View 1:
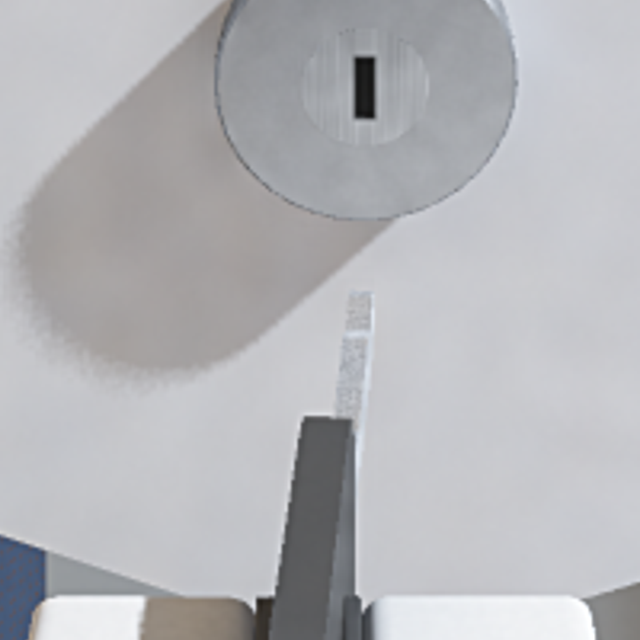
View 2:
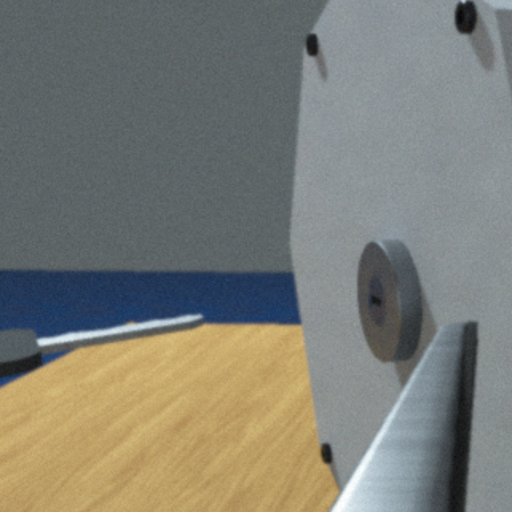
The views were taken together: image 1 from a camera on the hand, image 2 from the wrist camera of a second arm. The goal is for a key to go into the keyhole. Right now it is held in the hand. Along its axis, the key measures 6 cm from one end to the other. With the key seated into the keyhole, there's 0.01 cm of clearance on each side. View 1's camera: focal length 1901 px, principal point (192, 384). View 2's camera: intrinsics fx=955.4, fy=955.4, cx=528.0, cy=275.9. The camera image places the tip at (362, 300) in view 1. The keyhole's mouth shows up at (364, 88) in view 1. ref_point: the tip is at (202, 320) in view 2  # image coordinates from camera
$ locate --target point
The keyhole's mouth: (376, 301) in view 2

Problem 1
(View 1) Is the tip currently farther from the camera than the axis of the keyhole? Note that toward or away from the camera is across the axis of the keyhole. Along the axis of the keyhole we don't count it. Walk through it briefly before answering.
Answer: View 1: tip at (362, 300), keyhole at (364, 88)
View 2: tip at (202, 320), keyhole at (376, 301)
Let g be the gap along the axis, d the offset away from view 1's camera, and s the offset to the right in view 1
s ≈ -0.1 mm
In view 1 it looks 16.6 mm out along the axis: 0.4 g + 0.92 d = 16.6
In view 2 it looks 37.5 mm out along the axis: 0.94 g - 0.32 d - 0.07 s = 37.5
Solving: g = 40.1 mm, d = 0.6 mm
Answer: yes
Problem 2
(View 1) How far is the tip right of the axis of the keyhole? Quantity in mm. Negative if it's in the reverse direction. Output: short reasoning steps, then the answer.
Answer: Tip at (362, 300), keyhole at (364, 88)
Gap along the axis ≈ 40.0 mm
Pushed straight in, it lands at (363, 95)
Its miss has a component of 1.2 px left
Scale that way ≈ 10.38 px/mm
Offset = 1.2 / 10.38 = 0.1 mm
Answer: -0.1
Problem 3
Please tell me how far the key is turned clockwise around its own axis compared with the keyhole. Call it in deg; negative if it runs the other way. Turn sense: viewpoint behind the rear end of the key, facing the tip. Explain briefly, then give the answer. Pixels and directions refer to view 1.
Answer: Across its tip, its midline runs from (350, 300) to (374, 301)
Matched to the keyhole, that would run from (350, 300) to (374, 301)
So it's rolled about 0°
Answer: 0
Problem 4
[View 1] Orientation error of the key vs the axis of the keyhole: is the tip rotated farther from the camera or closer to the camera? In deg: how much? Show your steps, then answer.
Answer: Tip at (362, 300)
30 mm back along its center line: (335, 537)
If it were straight, that would be at (362, 527)
The difference has a component of 11.5 px farther from the camera
At about 12.18 px/mm, that's 11.5 / 12.18 = 0.9 mm
Its rear end leans asin(0.9 / 30) = 2° that way, so its tip points closer to the camera
Answer: closer, 2°
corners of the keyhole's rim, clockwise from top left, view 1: (353, 56), (376, 56), (376, 119), (353, 119)
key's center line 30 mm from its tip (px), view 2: (49, 345)
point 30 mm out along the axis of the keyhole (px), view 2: (248, 314)
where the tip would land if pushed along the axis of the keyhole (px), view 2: (377, 302)
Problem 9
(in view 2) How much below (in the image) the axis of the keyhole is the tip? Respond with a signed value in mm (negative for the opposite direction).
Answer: 0.3
